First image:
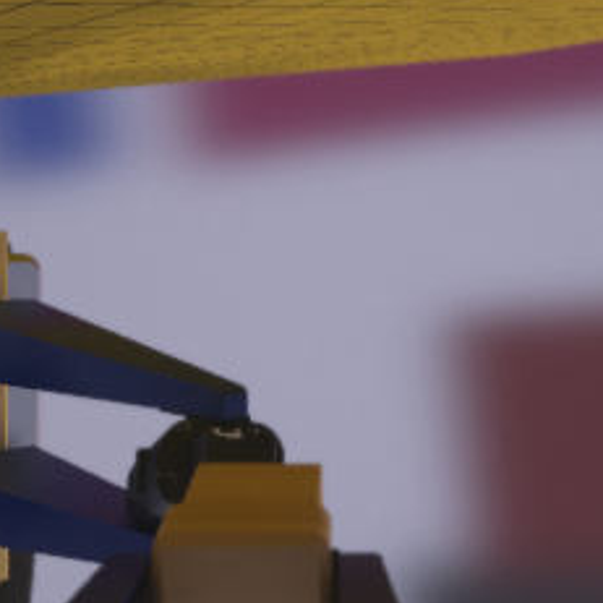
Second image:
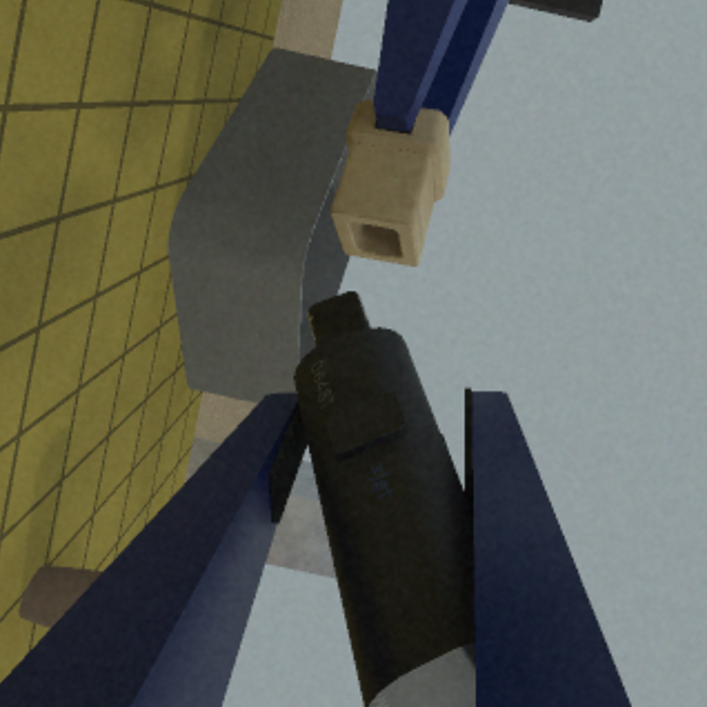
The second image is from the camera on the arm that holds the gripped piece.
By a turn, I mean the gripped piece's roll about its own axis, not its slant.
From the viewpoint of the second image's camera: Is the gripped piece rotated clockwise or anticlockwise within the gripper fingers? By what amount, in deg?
Anticlockwise, 8 deg

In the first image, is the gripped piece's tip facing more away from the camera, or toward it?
Toward

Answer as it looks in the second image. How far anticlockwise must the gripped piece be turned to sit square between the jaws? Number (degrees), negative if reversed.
-8
